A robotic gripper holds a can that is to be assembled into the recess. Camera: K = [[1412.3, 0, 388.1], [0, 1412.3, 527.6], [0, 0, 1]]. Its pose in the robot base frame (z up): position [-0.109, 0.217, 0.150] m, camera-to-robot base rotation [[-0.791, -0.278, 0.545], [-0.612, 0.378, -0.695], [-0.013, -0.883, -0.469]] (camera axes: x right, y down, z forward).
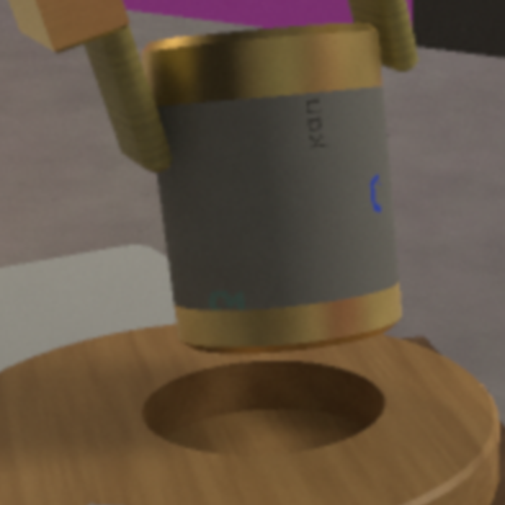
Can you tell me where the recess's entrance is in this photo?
x=264, y=404
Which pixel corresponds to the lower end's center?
x=291, y=333
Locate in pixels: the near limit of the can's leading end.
x=292, y=351
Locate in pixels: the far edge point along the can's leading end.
x=290, y=317
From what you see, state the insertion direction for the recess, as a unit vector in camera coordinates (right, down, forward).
[0.01, 0.88, 0.47]
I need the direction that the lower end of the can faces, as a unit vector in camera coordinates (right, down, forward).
[0.09, 0.95, 0.30]
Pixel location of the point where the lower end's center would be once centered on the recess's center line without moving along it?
x=260, y=335
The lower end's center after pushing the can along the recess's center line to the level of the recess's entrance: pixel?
x=294, y=401
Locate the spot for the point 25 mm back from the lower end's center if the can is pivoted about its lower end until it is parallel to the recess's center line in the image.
x=286, y=229
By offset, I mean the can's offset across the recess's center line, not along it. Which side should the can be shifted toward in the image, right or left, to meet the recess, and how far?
Left, 7 mm
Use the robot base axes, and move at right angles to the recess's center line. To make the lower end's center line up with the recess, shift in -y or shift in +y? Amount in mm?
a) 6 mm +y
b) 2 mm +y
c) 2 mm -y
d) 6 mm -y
a
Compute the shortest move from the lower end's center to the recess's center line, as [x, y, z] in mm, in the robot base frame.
[4.7, 5.7, 0.0]
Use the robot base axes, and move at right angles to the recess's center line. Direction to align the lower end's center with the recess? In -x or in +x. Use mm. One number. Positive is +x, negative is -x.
5
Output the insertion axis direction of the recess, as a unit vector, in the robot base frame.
[0.00, 0.00, -1.00]
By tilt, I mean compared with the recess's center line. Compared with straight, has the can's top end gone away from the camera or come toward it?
Away
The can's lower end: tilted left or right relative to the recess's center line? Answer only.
Right
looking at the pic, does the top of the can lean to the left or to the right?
left
